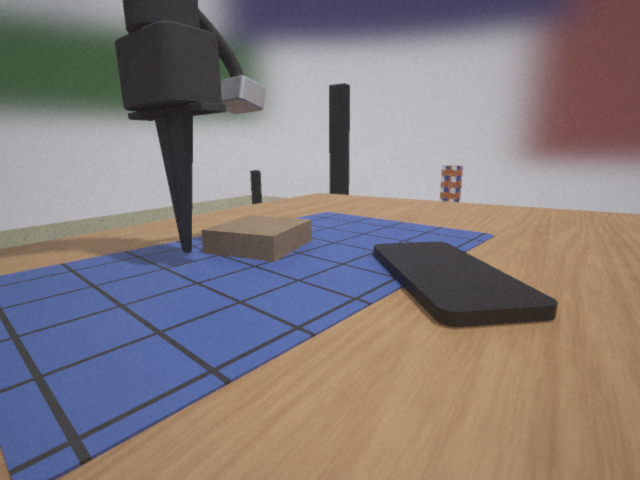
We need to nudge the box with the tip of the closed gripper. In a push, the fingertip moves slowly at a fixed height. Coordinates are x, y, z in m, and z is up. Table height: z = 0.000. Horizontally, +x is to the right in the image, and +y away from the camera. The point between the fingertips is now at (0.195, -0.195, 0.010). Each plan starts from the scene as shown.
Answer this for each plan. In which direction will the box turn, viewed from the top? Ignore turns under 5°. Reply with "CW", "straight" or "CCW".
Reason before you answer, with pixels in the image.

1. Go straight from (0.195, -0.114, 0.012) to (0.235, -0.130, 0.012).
Center of mass: (260, 235)
Path: (211, 231) to (242, 234)
The line of the push goes through the center of mass.
That leaves almost no lever to turn it.
Answer: straight

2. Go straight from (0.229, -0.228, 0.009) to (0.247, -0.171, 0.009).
Center of mass: (260, 235)
Path: (212, 263) to (246, 246)
The line of the push goes through the center of mass.
That leaves almost no lever to turn it.
Answer: straight

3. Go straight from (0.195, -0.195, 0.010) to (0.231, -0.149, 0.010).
Center of mass: (260, 235)
Path: (187, 252) to (235, 240)
Looking along the push, its line passes 0.014 m left of the center of mass.
Pushing on the left turns it clockwise.
Answer: CW

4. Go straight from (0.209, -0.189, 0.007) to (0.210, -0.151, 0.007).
Center of mass: (260, 235)
Path: (203, 253) to (216, 243)
Looking along the push, its line passes 0.046 m left of the center of mass.
Pushing on the left turns it clockwise.
Answer: CW

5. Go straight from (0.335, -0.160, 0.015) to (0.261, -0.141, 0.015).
Center of mass: (260, 235)
Path: (331, 237) to (264, 233)
The line of the push goes through the center of mass.
That leaves almost no lever to turn it.
Answer: straight

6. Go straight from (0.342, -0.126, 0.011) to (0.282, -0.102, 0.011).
Center of mass: (260, 235)
Path: (337, 233) to (286, 229)
Looking along the push, its line passes 0.045 m right of the center of mass.
Pushing on the right turns it counterclockwise.
Answer: CCW
